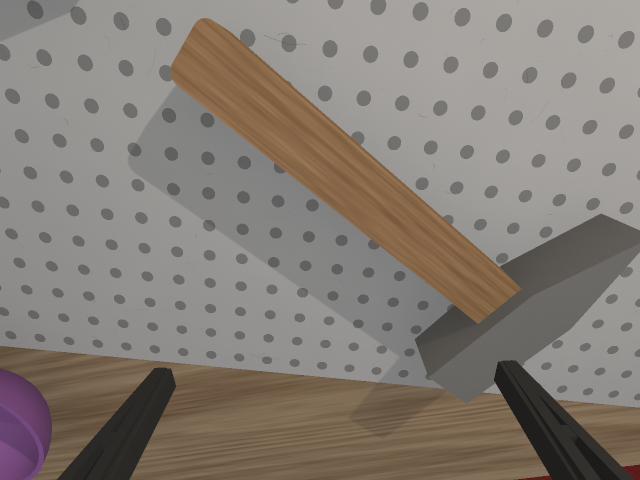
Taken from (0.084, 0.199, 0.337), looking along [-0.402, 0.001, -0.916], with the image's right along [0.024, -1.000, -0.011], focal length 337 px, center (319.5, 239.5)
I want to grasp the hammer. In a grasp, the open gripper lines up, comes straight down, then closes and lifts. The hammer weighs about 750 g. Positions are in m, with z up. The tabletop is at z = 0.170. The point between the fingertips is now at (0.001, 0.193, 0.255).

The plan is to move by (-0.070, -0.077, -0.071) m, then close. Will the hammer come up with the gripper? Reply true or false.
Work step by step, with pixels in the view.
Open fingertips: (366, 376) and (541, 372)
Their height above the table: 0.013 m
Way in: clear.
The fingers overlap it by 0.017 m from their tips.
They meet a corner or a slope.
That's too steep for friction to hold.
Answer: false
